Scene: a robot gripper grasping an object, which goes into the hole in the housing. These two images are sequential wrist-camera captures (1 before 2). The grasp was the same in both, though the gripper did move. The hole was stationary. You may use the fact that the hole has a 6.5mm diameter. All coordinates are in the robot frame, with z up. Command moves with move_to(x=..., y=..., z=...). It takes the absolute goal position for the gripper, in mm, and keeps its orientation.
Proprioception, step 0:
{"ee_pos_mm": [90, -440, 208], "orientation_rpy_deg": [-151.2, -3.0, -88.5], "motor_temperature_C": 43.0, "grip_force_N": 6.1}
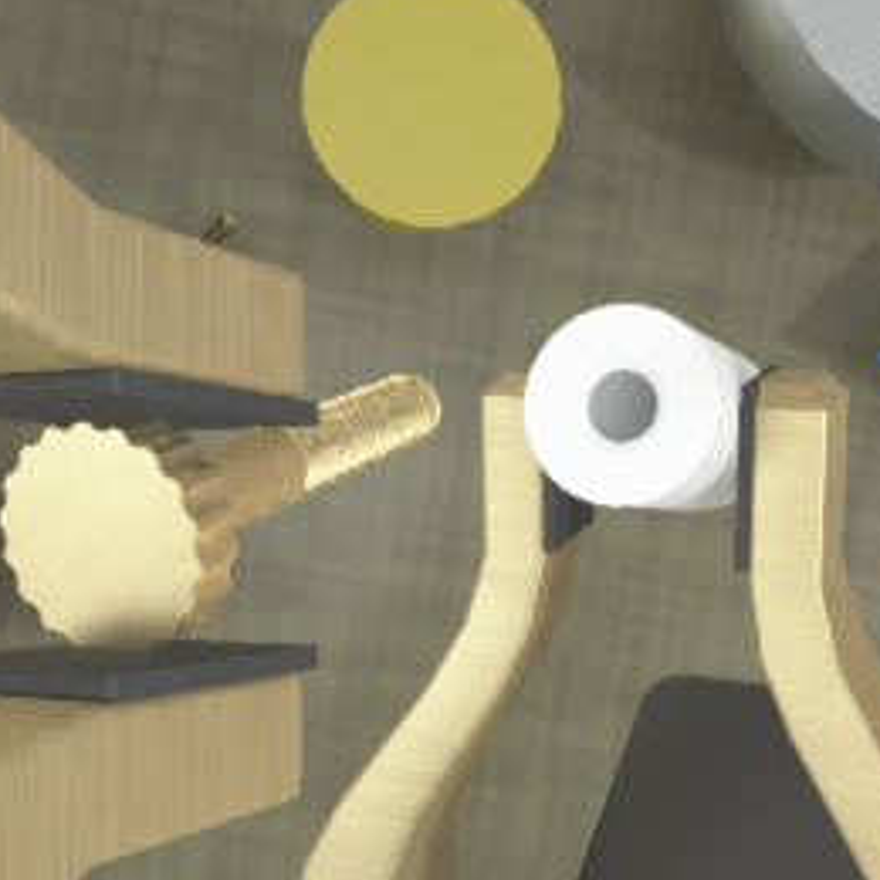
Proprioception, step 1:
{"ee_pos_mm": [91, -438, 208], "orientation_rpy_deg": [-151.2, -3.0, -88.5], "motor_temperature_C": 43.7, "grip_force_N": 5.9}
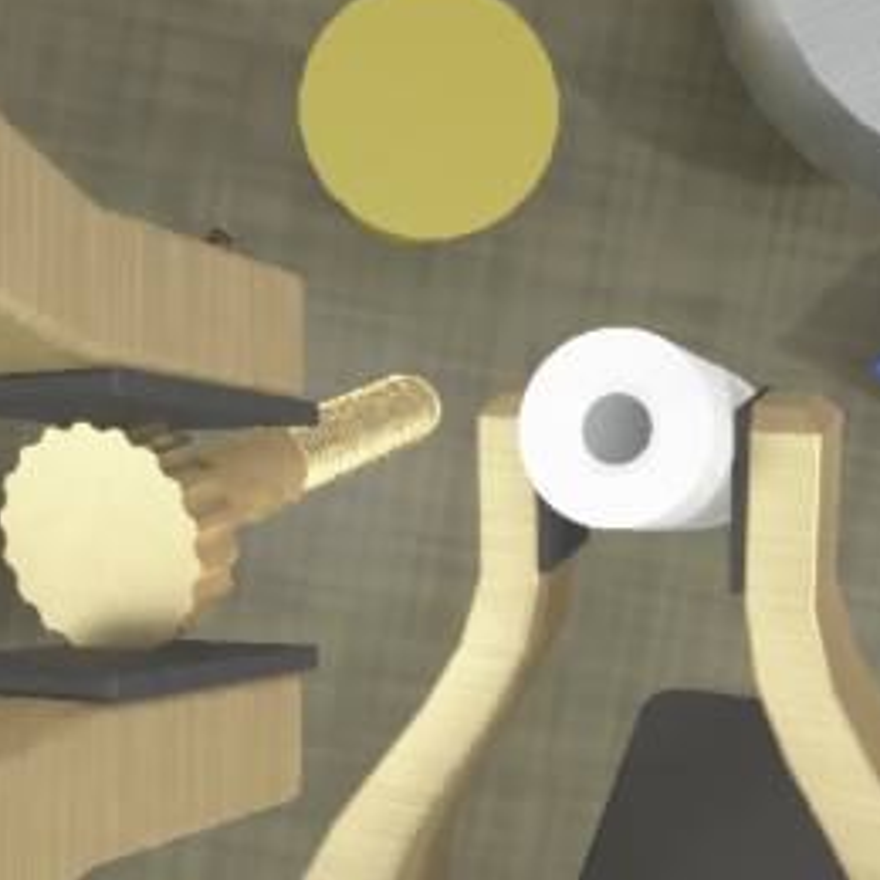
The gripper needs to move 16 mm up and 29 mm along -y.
move_to(x=91, y=-467, z=224)
